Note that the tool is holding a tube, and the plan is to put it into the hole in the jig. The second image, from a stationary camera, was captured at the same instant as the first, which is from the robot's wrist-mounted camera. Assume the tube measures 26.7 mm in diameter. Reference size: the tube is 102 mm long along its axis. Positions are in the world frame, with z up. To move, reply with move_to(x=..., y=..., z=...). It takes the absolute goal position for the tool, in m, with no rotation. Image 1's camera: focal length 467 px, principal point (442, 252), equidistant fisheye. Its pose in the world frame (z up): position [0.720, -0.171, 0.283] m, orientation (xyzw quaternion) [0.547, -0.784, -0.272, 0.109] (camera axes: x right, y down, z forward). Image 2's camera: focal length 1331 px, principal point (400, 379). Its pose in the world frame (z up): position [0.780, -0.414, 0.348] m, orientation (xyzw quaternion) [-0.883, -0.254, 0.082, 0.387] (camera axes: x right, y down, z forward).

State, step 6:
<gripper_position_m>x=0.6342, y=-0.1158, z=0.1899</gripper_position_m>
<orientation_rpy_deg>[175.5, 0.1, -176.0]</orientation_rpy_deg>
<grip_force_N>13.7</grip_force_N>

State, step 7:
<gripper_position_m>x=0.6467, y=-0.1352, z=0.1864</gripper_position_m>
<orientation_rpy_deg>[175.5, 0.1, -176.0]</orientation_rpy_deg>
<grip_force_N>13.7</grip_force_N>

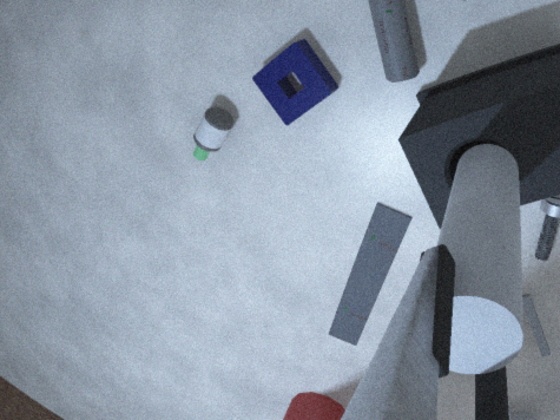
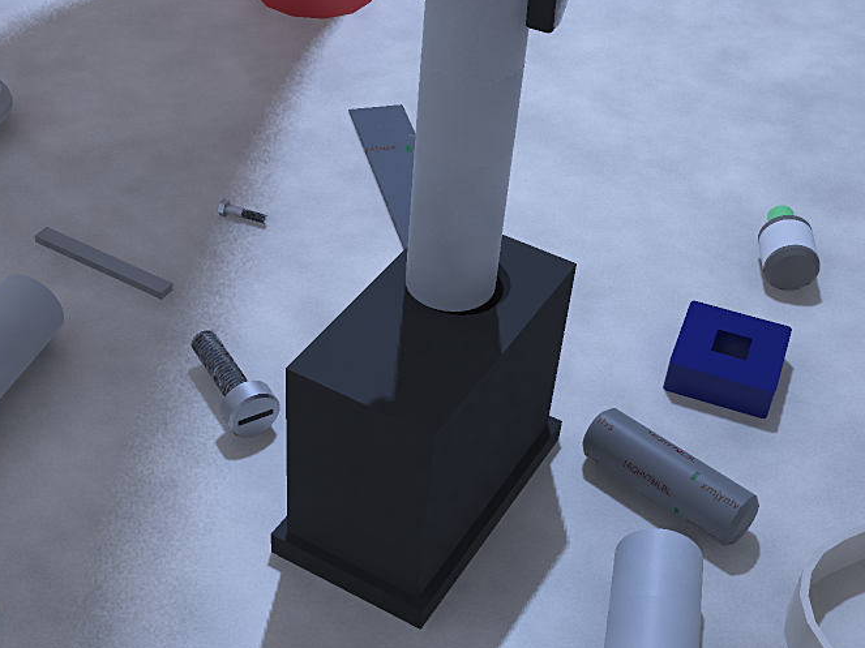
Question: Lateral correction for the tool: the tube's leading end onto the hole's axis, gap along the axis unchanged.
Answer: move_to(x=0.6478, y=-0.1321, z=0.1864)
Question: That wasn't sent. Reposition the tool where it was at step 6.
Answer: move_to(x=0.6342, y=-0.1158, z=0.1899)
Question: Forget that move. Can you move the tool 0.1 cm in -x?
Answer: move_to(x=0.6457, y=-0.1352, z=0.1864)
